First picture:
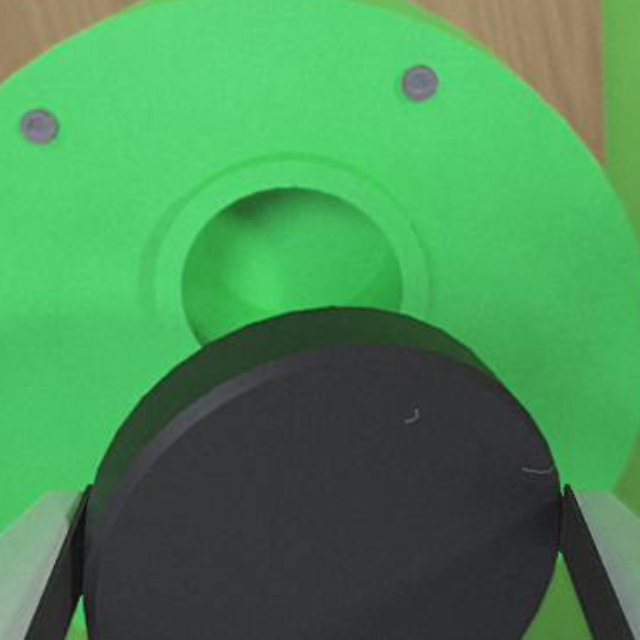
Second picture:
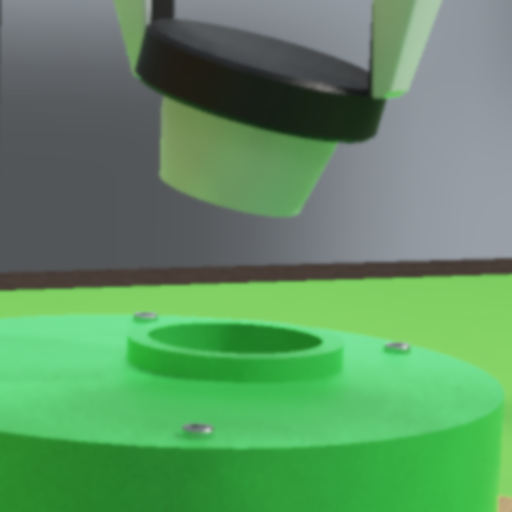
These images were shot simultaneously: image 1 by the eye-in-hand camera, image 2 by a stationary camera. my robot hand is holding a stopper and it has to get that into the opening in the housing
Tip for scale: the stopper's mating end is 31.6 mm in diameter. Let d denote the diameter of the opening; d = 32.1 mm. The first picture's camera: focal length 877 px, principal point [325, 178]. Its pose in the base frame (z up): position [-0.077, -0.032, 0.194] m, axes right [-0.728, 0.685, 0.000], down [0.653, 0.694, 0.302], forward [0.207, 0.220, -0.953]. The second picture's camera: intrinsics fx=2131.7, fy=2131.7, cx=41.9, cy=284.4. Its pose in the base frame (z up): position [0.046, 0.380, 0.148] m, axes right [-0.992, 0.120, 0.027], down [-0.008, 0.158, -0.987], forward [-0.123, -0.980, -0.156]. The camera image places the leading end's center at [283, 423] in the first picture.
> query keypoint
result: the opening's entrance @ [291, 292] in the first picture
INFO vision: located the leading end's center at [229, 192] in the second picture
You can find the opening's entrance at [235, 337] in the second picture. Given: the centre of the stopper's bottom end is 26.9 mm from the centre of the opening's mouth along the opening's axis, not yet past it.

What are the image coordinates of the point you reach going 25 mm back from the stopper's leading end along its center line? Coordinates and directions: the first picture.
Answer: [338, 569]
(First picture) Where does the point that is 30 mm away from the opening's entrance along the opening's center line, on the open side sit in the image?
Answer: [282, 407]
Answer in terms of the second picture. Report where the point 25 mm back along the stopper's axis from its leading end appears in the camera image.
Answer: [266, 58]
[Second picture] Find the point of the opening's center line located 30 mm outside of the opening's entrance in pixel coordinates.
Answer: [242, 174]
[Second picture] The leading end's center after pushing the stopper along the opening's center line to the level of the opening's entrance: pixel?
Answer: [223, 340]
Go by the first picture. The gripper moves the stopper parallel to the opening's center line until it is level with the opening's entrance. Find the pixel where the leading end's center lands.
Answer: [291, 318]
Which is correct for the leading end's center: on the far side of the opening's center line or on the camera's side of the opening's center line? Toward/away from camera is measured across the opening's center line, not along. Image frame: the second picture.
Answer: camera's side
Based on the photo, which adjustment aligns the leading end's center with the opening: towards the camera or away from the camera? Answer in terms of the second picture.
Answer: away
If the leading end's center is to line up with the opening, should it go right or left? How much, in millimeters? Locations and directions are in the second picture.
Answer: right, 2 mm
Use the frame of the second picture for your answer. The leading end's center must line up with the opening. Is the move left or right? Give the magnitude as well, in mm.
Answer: right, 2 mm
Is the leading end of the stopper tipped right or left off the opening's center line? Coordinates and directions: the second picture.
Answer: left
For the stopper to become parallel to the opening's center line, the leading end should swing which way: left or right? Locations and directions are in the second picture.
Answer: right
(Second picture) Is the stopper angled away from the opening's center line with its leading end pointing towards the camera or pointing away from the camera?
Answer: away
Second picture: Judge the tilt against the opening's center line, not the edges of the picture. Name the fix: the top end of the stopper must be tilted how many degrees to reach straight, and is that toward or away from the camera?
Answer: 6 degrees away from the camera
